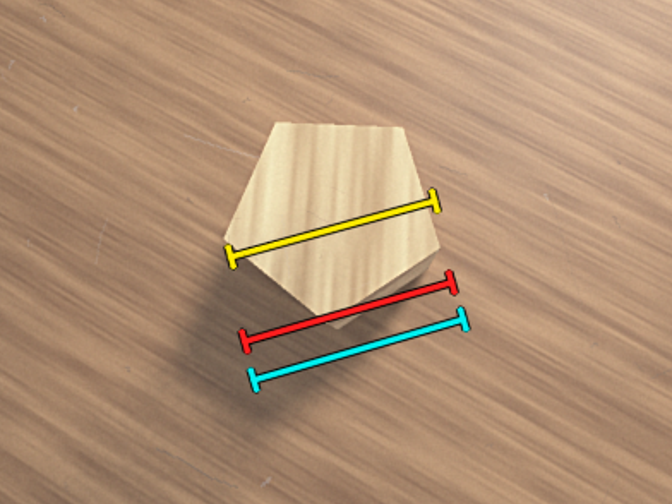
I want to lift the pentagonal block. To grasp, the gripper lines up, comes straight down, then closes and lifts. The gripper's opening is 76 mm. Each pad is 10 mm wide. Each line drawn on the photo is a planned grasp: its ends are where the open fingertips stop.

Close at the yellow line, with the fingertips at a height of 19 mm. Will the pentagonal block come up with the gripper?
Yes
